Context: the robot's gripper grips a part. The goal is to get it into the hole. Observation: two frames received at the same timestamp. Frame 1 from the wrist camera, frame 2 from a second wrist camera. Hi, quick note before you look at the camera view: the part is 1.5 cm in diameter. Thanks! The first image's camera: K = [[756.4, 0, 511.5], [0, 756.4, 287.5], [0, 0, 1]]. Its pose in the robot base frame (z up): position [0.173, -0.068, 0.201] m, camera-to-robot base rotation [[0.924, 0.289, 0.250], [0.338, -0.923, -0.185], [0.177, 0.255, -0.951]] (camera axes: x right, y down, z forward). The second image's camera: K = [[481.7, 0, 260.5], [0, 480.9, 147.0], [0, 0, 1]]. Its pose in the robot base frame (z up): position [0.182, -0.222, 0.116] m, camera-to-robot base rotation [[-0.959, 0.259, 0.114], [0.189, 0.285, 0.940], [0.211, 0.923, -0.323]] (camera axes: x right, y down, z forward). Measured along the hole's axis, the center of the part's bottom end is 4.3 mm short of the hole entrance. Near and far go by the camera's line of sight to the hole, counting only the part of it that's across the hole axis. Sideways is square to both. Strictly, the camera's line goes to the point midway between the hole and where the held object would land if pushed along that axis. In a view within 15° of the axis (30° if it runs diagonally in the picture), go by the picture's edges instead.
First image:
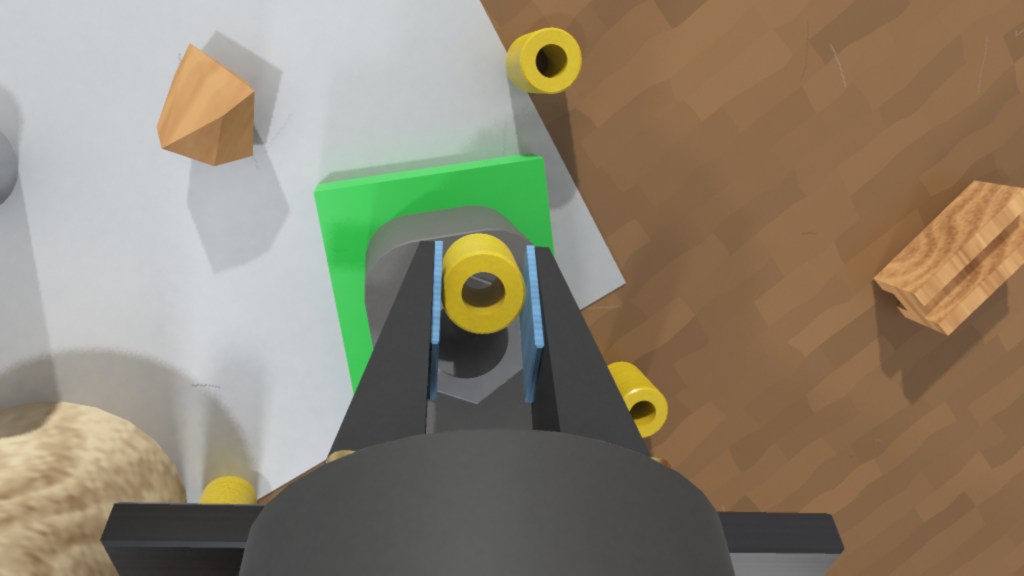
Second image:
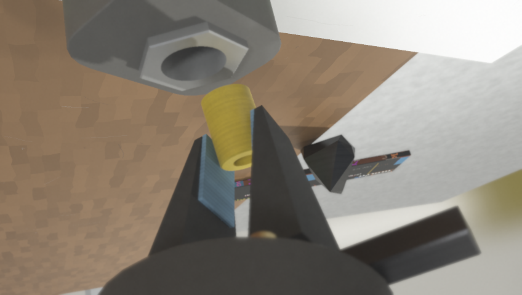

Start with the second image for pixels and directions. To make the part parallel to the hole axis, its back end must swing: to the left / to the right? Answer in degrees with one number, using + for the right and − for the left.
-5.7
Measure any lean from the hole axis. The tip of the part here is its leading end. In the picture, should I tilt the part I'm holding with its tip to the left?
No
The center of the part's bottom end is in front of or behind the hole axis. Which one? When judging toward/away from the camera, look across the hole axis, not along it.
behind
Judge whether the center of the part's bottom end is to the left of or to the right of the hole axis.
right
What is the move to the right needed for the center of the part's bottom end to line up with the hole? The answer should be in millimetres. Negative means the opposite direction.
-7
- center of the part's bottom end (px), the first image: (478, 270)
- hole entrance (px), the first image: (467, 339)
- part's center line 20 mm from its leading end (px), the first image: (483, 292)
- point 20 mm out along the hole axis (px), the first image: (480, 373)
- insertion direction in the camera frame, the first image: [-0.18, -0.26, 0.95]
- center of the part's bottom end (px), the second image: (225, 97)
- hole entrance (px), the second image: (194, 64)
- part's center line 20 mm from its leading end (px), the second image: (245, 158)
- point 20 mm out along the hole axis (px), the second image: (207, 132)
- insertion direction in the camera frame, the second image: [-0.21, -0.92, 0.32]
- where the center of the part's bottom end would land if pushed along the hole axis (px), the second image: (222, 84)
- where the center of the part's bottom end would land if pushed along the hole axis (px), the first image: (475, 265)
